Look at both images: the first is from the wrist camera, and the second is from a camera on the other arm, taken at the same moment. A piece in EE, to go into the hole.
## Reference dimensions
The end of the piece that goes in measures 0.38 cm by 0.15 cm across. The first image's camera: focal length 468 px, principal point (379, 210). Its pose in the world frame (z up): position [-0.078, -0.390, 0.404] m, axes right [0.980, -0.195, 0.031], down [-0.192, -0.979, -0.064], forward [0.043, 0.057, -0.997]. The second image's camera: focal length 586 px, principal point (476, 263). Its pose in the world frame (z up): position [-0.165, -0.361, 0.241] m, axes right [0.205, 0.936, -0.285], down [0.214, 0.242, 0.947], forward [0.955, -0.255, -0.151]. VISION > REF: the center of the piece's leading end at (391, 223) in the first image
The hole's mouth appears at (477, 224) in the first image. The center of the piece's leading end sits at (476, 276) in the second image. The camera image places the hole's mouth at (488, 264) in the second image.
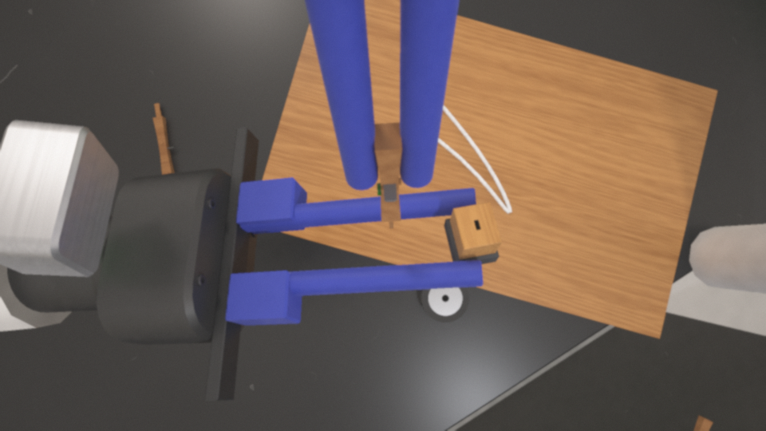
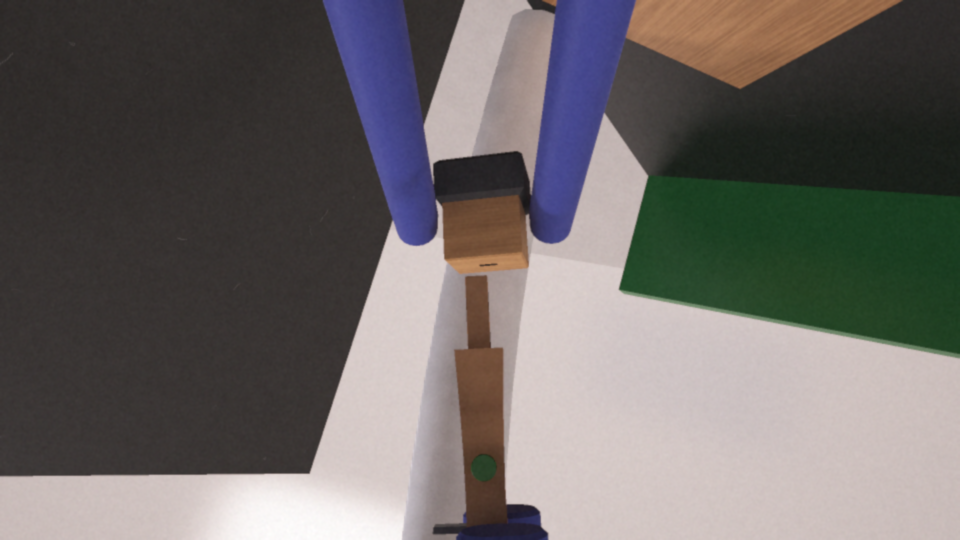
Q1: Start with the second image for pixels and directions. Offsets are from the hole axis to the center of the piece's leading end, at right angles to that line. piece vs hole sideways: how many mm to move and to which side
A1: 2.5 mm, right
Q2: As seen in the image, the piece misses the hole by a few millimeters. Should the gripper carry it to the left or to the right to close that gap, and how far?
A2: To the right, 2.5 mm
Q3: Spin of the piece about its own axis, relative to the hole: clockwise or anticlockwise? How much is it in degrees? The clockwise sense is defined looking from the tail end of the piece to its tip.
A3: Clockwise, 7°
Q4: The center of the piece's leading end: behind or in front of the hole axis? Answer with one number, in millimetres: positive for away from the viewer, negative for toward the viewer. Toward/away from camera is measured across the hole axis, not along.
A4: -34.0
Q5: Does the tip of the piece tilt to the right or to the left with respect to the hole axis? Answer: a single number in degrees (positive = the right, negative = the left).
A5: 0
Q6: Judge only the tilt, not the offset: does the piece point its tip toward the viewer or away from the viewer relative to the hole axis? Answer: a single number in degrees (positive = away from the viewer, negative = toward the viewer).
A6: 0
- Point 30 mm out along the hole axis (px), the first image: (491, 192)
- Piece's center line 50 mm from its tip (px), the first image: (388, 159)
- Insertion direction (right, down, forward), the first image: [0.04, 0.39, 0.92]
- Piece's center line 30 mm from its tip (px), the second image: (484, 459)
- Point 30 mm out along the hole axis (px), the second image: (495, 397)
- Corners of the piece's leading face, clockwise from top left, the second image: (464, 276), (487, 275), (487, 276), (465, 278)
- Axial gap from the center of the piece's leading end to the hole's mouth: 9.7 mm
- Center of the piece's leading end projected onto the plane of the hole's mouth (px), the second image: (473, 222)
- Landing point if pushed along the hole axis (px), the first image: (391, 232)
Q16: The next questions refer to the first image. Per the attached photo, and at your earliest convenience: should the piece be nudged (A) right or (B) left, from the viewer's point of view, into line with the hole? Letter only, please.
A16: A
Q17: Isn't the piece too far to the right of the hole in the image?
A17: No
